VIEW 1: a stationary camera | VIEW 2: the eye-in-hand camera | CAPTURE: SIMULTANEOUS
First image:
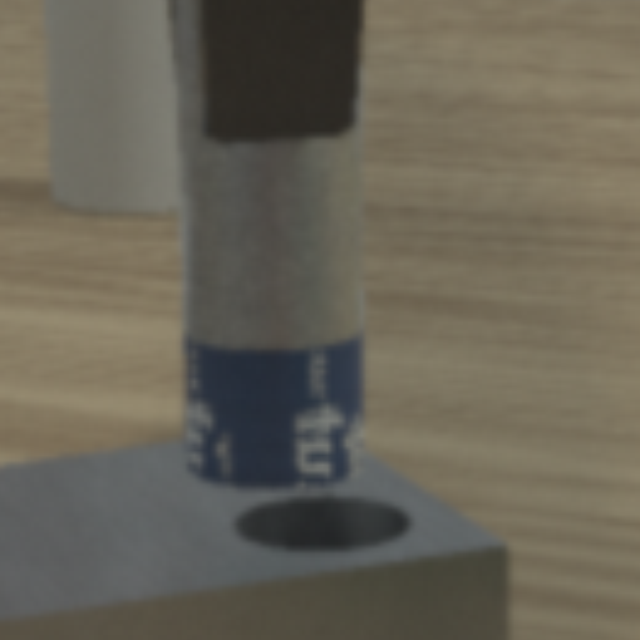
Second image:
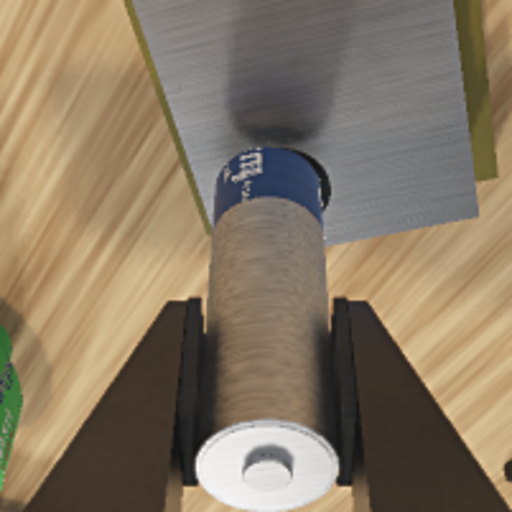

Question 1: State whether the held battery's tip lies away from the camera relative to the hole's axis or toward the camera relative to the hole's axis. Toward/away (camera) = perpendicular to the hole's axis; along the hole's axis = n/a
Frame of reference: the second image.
toward
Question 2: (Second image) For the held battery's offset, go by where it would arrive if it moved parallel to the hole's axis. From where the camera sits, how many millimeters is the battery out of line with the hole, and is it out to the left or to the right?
2.4 mm, to the left
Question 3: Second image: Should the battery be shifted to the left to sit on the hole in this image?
No
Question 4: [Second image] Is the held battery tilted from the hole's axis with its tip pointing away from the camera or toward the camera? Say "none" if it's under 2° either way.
none
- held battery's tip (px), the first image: (275, 466)
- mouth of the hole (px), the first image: (322, 523)
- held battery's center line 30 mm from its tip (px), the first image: (270, 218)
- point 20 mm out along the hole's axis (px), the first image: (318, 361)
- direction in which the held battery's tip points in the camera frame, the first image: [0.04, 0.97, 0.24]
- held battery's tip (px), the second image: (267, 191)
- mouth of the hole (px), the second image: (279, 191)
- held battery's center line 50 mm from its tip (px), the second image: (267, 371)
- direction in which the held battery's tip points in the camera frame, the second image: [0.00, -0.67, 0.74]
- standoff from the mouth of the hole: 8.2 mm
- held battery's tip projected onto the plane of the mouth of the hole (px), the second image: (267, 168)
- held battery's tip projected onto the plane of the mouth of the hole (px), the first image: (277, 532)
